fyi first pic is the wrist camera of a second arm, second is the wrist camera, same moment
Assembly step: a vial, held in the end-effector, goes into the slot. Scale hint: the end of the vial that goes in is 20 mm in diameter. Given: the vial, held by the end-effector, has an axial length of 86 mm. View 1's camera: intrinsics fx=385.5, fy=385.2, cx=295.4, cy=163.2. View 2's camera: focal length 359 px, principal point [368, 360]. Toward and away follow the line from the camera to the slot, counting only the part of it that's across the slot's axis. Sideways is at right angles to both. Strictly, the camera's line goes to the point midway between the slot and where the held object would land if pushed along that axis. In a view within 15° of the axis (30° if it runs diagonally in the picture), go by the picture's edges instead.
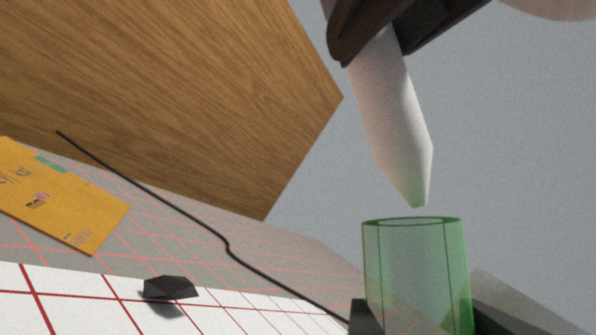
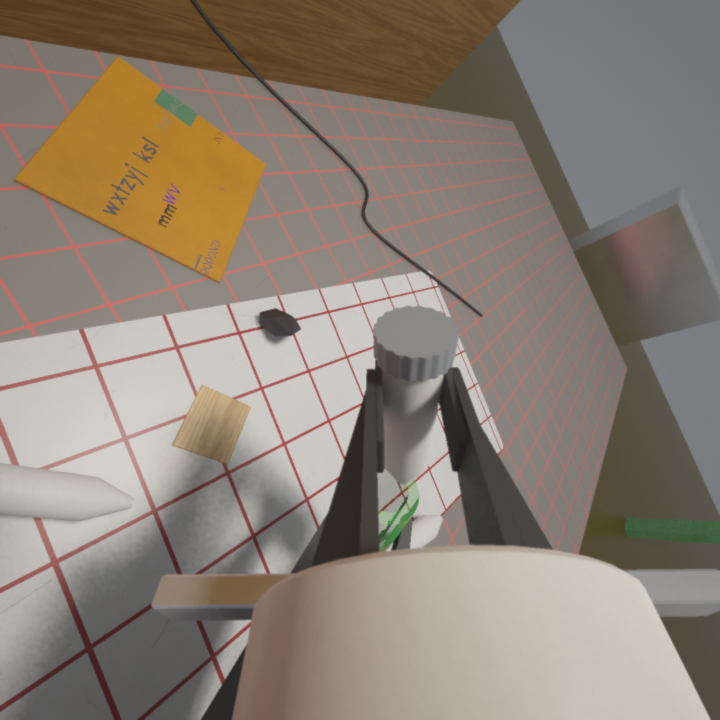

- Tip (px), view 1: [419, 206]
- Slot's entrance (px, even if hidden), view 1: [409, 221]
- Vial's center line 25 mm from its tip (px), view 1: [397, 137]
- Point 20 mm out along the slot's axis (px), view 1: [404, 161]
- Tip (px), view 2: [402, 479]
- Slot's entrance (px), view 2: [386, 489]
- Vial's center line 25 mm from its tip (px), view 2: [405, 448]
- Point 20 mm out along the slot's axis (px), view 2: [398, 467]
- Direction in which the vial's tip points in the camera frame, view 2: [0.02, 0.73, 0.68]
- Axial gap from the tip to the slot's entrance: 5.6 mm
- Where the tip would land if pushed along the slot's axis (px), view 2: [399, 485]
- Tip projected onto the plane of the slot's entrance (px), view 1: [421, 223]

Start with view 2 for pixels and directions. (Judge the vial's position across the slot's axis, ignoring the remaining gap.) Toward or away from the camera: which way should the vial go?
Toward the camera

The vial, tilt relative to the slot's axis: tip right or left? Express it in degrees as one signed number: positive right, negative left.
13

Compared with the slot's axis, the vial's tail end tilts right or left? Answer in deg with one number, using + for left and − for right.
13

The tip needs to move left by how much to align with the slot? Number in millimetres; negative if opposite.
4.0

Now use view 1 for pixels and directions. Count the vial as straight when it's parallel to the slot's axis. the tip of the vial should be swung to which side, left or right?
left
